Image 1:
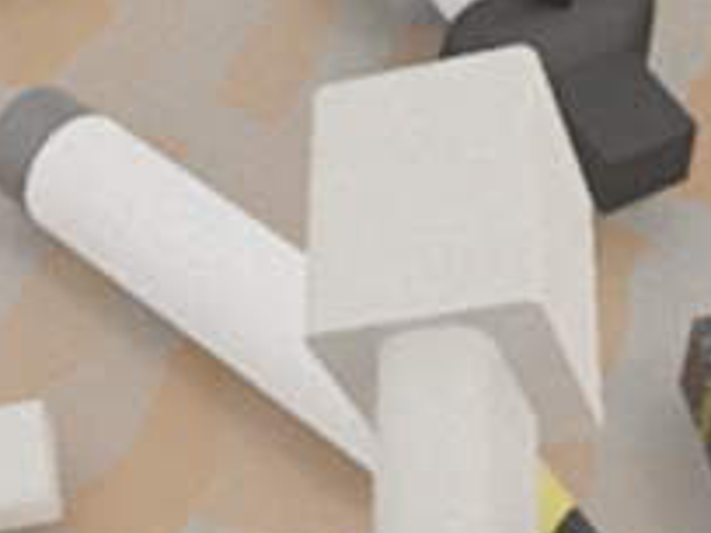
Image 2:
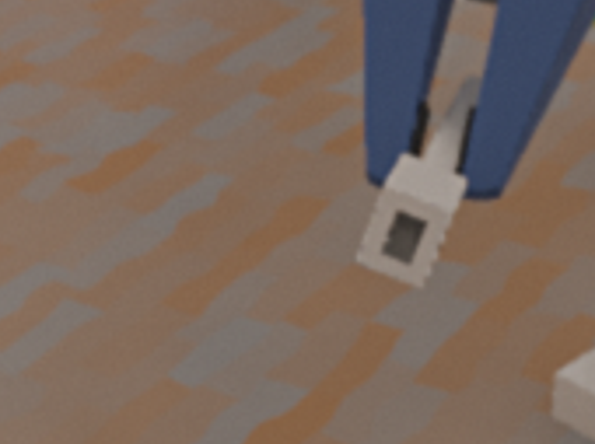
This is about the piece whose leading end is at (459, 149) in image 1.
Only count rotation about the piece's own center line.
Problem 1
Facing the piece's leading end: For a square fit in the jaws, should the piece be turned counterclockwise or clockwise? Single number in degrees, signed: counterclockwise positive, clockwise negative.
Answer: 17
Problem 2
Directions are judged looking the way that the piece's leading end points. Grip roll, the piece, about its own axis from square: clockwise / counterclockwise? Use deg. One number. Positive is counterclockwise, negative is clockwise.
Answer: 17
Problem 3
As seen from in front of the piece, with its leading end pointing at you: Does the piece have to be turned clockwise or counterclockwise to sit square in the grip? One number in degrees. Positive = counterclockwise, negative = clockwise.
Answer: 17
